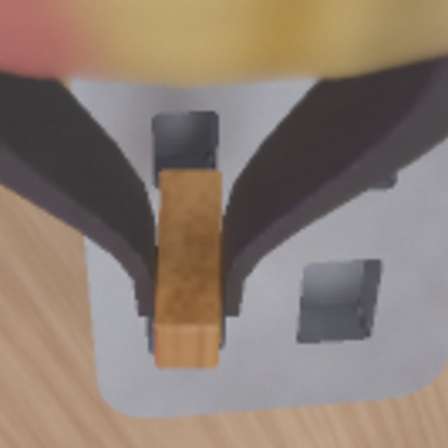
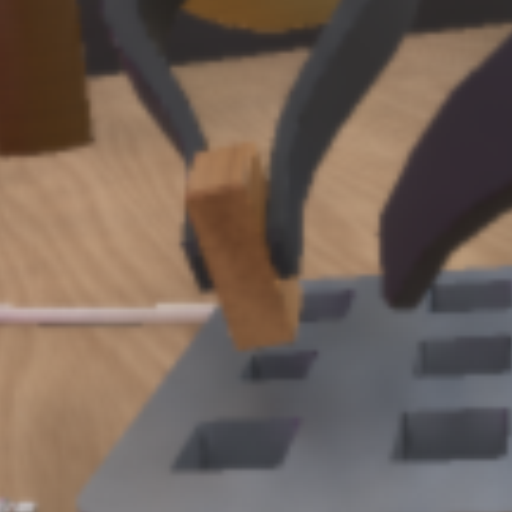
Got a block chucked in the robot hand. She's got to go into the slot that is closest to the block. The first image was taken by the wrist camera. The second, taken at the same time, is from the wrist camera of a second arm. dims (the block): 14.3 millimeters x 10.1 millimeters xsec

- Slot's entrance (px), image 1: (185, 151)
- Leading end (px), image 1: (190, 192)
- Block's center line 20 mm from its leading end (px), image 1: (188, 292)
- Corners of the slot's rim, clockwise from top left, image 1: (151, 114), (218, 110), (217, 186), (154, 190)
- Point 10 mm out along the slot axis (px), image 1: (191, 183)
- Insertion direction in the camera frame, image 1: [-0.11, -0.64, 0.76]
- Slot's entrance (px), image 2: (278, 366)
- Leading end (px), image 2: (270, 324)
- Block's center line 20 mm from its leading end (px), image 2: (237, 222)
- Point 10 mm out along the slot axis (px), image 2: (272, 308)
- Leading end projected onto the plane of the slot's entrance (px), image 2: (275, 371)
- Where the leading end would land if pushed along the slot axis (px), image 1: (185, 166)
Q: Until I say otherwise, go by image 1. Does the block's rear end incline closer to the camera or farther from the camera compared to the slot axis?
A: Farther
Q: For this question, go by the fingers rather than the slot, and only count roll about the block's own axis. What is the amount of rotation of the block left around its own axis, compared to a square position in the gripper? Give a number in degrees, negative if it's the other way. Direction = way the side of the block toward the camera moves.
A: -0.7
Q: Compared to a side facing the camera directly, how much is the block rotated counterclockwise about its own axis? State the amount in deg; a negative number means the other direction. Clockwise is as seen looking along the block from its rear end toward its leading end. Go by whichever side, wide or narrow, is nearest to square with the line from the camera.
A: 0.0
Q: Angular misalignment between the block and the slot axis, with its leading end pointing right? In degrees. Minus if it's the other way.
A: +9.8
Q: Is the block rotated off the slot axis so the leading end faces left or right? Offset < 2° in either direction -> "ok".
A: Right
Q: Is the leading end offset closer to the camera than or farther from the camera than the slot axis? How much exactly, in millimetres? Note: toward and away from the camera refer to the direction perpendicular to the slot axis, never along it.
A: 3.2 mm farther
